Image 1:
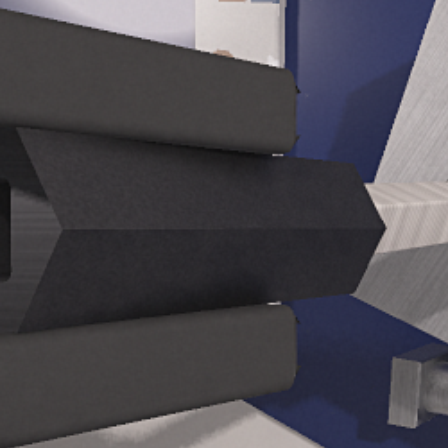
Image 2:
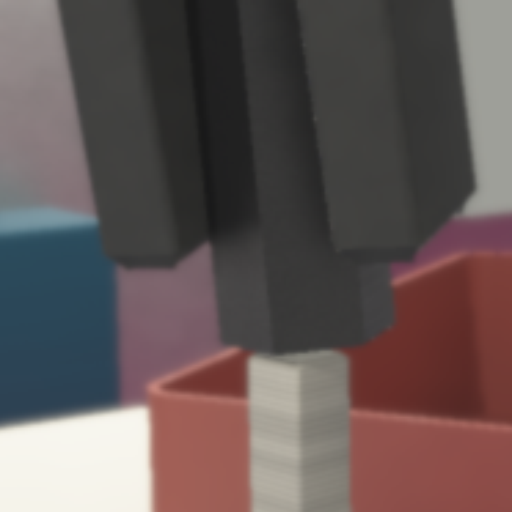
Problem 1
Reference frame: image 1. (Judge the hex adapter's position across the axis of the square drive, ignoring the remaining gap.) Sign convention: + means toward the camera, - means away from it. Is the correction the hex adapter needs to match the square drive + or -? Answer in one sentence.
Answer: The correction is -.
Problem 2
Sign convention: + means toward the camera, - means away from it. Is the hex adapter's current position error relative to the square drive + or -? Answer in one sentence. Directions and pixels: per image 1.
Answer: The error is +.
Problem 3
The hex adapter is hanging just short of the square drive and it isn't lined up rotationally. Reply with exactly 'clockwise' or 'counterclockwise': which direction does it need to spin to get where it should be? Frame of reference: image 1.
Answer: clockwise
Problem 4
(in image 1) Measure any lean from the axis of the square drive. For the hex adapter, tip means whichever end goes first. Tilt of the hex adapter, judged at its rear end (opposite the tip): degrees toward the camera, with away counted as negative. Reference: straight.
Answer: -2°
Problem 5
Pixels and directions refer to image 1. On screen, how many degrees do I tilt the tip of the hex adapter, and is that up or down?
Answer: 4°, up
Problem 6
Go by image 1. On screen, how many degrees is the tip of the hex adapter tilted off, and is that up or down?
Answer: 4°, down
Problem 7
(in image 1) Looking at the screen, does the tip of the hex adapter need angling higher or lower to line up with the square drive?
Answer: Higher
